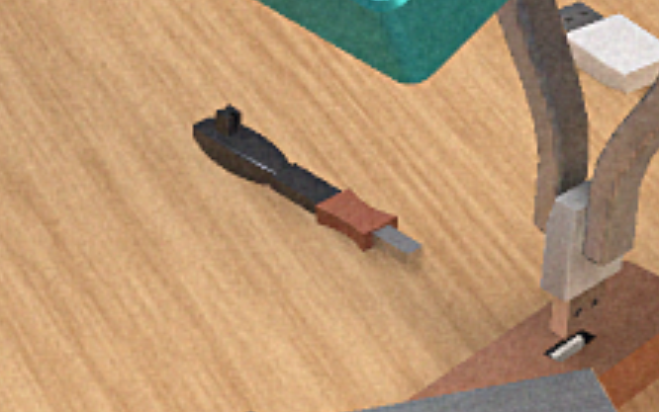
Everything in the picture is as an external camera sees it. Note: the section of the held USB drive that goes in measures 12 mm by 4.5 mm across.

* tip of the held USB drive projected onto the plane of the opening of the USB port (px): (575, 341)
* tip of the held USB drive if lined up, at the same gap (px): (571, 327)
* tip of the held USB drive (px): (576, 324)
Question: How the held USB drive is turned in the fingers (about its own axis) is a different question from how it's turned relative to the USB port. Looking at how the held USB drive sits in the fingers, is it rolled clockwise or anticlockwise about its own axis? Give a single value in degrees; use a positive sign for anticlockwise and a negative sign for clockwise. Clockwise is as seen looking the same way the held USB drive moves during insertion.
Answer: 0.0
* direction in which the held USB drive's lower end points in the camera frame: [-0.13, 0.80, 0.58]
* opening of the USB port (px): (570, 345)
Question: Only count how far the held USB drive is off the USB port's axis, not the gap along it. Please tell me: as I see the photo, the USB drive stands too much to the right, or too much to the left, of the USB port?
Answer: Too much to the right
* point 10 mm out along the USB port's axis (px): (572, 307)
